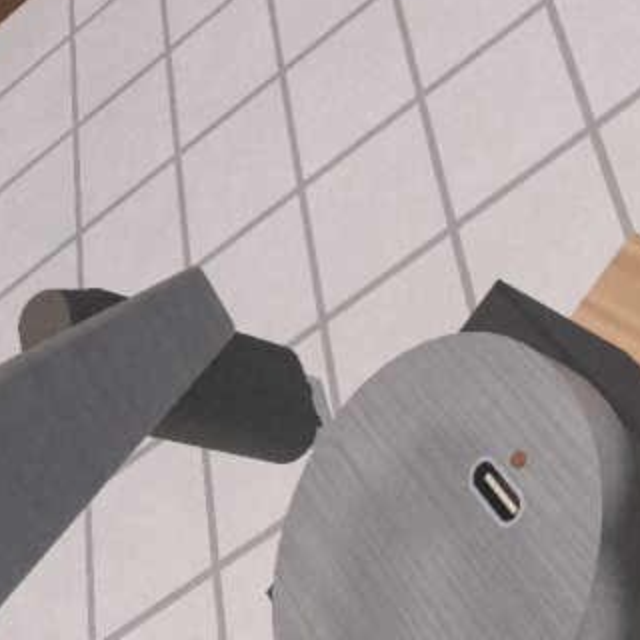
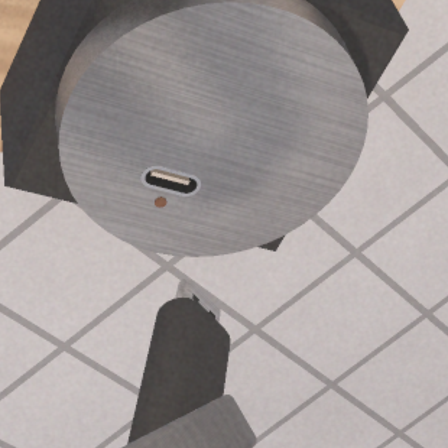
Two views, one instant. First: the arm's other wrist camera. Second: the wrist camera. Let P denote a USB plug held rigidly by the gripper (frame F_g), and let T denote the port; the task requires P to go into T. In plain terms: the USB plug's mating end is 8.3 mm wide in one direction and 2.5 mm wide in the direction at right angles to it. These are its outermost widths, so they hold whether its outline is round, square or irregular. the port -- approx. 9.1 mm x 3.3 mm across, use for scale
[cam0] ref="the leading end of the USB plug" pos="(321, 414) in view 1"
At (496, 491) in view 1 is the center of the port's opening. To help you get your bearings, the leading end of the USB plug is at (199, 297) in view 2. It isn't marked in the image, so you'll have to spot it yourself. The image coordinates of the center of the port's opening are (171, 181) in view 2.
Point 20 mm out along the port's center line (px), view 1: (379, 438)
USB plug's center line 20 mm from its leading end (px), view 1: (208, 384)
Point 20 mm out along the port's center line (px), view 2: (189, 259)
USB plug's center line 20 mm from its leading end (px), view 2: (183, 387)
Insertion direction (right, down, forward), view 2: [-0.30, -0.57, 0.76]
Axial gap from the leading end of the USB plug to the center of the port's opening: 28.9 mm
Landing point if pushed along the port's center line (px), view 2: (171, 180)
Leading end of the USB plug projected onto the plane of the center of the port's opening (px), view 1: (494, 492)
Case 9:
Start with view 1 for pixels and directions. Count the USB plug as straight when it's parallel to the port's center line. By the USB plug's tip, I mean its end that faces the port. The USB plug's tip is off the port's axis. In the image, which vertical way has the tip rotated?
Up
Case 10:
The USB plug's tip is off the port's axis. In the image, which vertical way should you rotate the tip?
Down
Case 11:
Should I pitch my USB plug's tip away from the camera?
No.
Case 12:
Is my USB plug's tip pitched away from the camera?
Yes.
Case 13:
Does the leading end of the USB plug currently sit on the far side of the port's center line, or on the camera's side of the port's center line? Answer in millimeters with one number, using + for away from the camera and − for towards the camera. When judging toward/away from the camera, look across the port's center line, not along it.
0.1
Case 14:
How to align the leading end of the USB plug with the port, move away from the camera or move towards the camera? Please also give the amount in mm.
Towards, 0.1 mm
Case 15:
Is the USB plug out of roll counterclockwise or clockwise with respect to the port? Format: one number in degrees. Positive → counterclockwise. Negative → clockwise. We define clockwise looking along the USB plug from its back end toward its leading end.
-25
